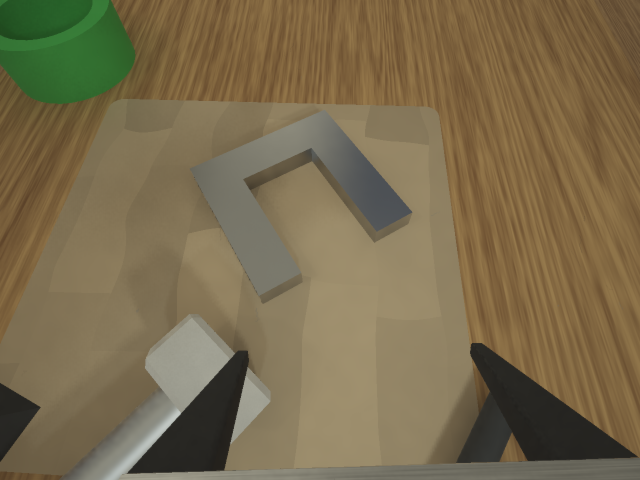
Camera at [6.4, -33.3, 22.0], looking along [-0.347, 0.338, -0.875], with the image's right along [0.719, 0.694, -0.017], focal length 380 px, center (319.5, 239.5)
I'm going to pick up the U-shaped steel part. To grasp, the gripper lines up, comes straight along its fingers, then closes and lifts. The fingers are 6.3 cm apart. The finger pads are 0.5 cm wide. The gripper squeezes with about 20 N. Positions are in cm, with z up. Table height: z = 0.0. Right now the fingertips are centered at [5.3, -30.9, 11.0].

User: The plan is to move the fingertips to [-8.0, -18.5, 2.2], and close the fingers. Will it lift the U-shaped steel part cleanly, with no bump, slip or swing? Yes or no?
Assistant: No
